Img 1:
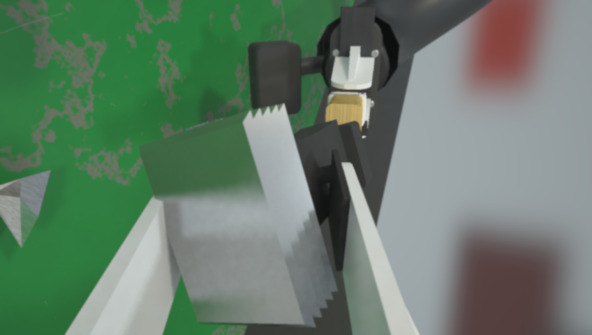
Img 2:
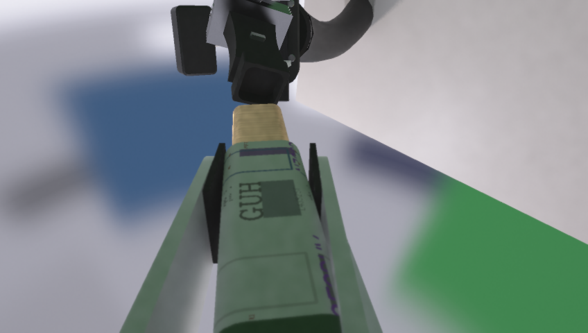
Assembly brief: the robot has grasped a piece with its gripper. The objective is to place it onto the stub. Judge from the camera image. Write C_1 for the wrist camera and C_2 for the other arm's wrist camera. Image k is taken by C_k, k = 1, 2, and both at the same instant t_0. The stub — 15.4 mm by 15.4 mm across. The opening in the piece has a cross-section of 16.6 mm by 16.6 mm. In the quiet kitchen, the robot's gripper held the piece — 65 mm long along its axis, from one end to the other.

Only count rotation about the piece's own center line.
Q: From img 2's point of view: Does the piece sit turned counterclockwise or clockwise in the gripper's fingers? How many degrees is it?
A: 18° clockwise
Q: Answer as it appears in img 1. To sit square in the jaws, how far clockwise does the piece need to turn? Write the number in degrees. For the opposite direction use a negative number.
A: 18
